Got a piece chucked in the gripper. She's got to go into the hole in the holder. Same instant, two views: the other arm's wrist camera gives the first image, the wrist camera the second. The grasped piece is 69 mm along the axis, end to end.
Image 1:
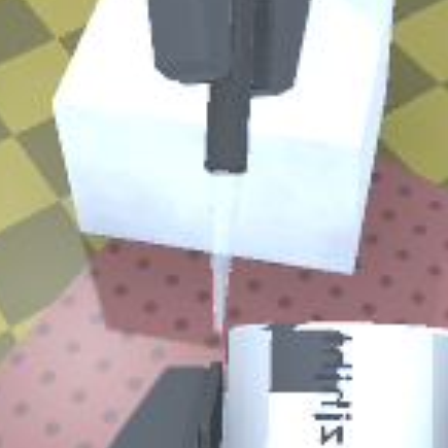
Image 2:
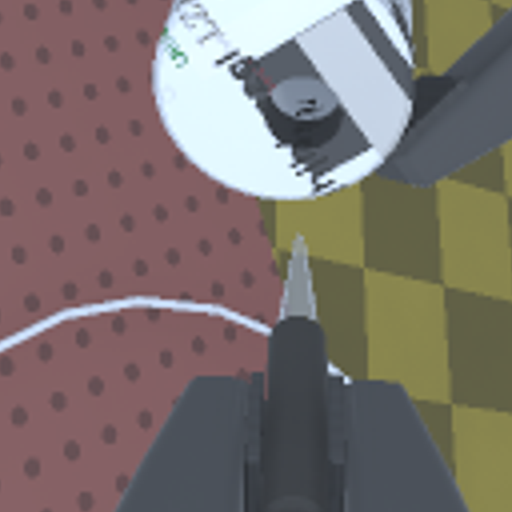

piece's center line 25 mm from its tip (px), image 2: (297, 323)
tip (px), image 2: (299, 237)

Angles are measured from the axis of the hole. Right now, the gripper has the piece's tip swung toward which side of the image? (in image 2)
Left

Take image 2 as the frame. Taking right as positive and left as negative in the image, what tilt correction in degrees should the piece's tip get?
2°

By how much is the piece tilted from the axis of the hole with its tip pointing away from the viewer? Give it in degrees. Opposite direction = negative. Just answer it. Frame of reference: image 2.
3

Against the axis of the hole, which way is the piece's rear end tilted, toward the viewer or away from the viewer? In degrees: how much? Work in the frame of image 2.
3° toward
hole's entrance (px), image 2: (303, 113)
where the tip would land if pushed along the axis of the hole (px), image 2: (299, 237)
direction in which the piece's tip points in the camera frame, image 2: [0.05, -0.29, 0.96]
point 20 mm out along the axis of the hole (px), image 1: (314, 213)
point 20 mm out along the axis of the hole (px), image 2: (295, 176)
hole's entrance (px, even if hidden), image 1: (312, 330)
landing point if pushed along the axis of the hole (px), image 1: (218, 333)
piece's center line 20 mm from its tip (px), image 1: (223, 220)
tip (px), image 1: (218, 331)

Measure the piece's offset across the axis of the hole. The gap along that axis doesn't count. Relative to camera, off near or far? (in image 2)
Far

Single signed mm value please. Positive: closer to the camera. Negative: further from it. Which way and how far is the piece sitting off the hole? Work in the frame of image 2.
-21
